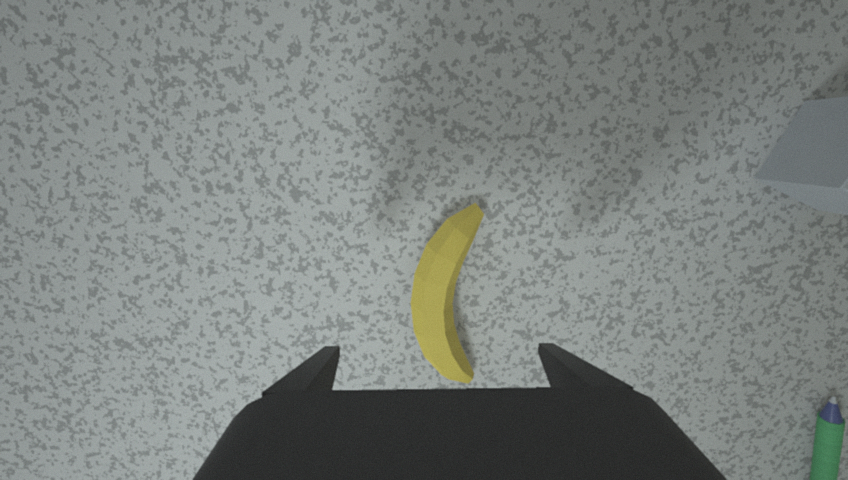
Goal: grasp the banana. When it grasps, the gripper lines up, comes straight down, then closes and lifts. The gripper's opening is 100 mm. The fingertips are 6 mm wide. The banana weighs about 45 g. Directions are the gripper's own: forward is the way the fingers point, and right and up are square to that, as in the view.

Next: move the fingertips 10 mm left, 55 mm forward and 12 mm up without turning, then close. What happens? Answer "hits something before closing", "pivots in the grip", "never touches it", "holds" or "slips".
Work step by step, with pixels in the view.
Open fingertips: (340, 285) and (496, 284)
Their height above the table: 9 mm
Way in: clear.
The fingers overlap it by 14 mm from their tips.
Width at the pads: 26 mm
Once gripped, the pads press on it head-on.
Weight: about 45 g
Center of mass: (442, 302), 12 mm horizontally from the middle of where it's gripped
The pads can hold that.
Answer: holds

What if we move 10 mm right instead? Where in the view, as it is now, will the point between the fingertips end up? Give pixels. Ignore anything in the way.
(459, 348)

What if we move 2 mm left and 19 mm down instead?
(434, 382)
